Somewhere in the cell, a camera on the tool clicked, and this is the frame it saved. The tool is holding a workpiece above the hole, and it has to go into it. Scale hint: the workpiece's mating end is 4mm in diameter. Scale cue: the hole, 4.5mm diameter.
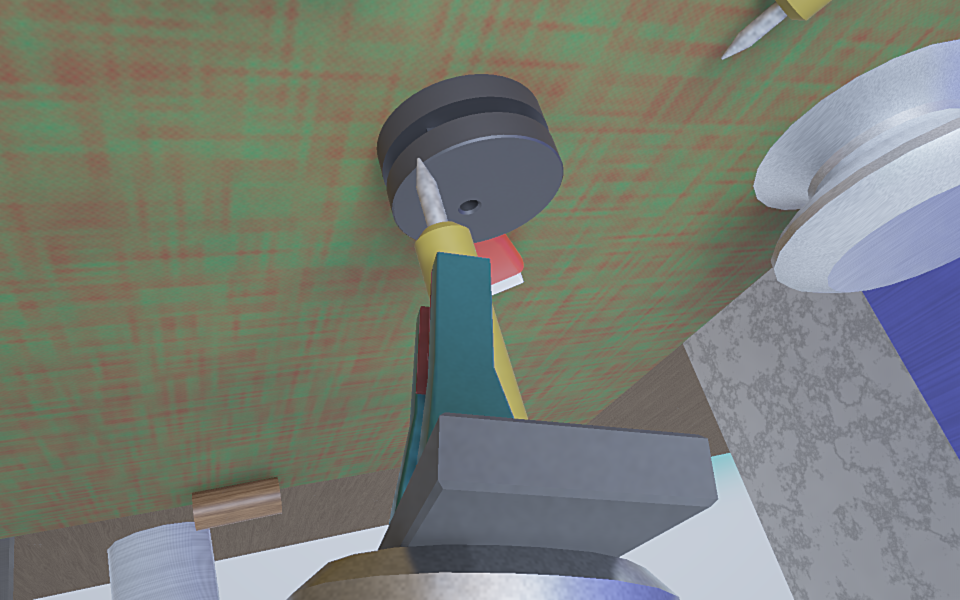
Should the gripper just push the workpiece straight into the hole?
Not yet. Tilt the workpiece's tail end 8.1° towards the camera, pivoting on its tip. Move the workpiece 7.5 mm right and 27.8 mm away from the camera. Then guide it straight in.
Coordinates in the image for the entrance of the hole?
(469, 207)
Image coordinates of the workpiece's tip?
(418, 158)
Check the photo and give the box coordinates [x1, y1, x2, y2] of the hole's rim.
[460, 201, 479, 213]
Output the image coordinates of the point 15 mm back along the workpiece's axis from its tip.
(438, 226)
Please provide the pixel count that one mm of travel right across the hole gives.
4.3
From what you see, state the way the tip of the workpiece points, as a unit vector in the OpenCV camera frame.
[-0.28, -0.91, 0.30]
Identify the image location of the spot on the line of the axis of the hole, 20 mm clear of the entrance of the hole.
(492, 280)
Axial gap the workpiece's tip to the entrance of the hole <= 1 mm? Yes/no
No
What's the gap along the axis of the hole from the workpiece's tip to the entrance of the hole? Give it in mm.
3.9 mm
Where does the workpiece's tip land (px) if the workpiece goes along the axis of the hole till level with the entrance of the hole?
(414, 143)
